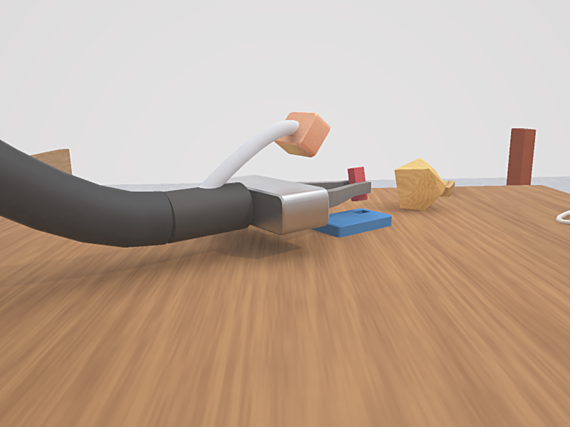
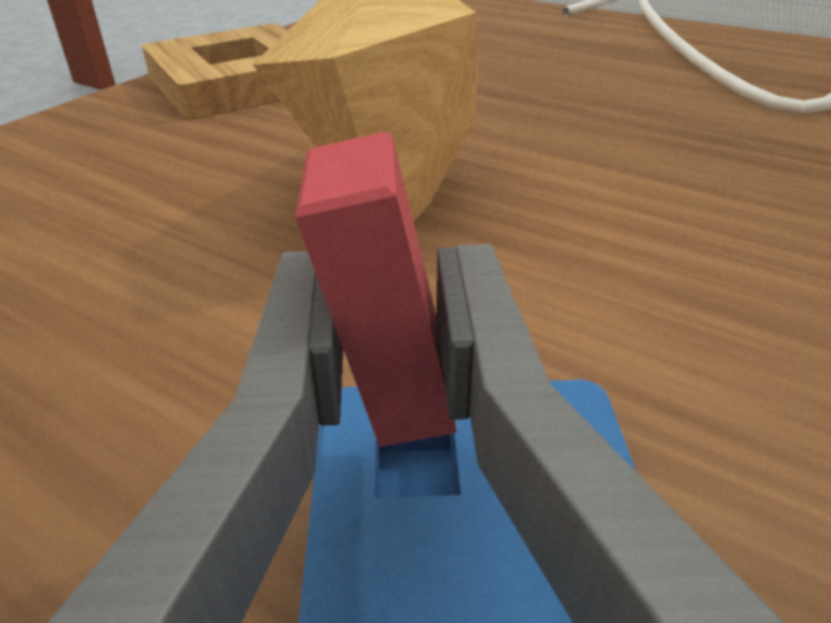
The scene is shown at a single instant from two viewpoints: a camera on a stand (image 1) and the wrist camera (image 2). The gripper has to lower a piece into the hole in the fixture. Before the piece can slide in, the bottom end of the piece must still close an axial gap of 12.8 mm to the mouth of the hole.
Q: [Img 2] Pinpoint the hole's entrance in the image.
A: (415, 449)
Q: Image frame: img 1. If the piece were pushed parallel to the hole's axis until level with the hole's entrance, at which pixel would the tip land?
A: (359, 212)
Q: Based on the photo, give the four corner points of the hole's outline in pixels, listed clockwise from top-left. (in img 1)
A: (351, 212), (362, 209), (370, 211), (359, 213)
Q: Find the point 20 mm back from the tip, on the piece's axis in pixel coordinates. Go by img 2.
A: (380, 285)
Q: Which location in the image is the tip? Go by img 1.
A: (359, 200)
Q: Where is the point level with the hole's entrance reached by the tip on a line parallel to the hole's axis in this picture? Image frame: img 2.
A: (416, 463)
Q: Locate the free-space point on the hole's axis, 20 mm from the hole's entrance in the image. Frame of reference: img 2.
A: (414, 349)
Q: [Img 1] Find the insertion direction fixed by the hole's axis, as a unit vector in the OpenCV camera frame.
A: [0.02, 0.97, 0.22]
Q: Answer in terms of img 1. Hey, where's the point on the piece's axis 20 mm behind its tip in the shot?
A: (357, 182)
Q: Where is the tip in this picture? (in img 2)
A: (415, 401)
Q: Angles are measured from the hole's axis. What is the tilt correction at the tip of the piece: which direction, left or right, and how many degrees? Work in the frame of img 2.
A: Left, 11°
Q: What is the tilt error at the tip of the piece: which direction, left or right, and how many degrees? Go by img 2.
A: Right, 11°
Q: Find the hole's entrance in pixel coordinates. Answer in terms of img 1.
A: (361, 211)
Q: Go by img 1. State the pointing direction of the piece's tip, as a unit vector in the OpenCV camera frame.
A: [0.13, 0.99, 0.06]
